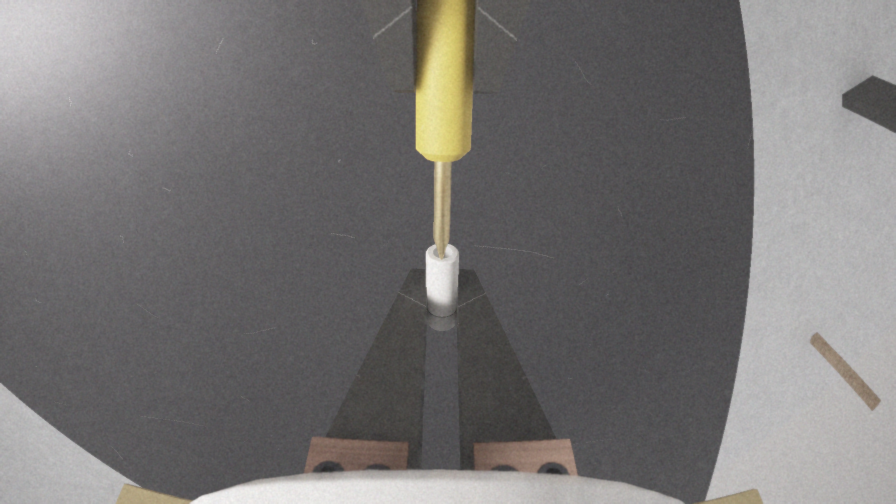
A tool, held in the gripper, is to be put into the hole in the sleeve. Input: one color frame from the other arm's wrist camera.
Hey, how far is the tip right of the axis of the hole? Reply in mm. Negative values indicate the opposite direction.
-0.3
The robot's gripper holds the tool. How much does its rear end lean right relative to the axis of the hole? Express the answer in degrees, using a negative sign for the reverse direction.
0.4
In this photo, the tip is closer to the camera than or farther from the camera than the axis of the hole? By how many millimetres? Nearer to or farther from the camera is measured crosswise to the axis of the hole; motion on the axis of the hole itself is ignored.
2.9 mm closer
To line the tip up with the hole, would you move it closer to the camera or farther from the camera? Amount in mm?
2.9 mm farther
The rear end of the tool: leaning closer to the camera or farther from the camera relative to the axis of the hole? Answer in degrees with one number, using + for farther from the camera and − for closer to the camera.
10.7
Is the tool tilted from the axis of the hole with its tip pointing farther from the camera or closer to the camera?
Closer
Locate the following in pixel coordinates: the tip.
(441, 259)
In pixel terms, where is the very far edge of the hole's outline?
(442, 246)
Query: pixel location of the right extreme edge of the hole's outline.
(452, 252)
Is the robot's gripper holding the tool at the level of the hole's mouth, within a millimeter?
Yes
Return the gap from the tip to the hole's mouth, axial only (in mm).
0.2
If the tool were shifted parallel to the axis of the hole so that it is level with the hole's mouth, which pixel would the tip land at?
(441, 260)
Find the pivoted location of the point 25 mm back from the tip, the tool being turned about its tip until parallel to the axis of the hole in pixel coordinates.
(442, 162)
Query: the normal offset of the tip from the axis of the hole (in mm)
2.9
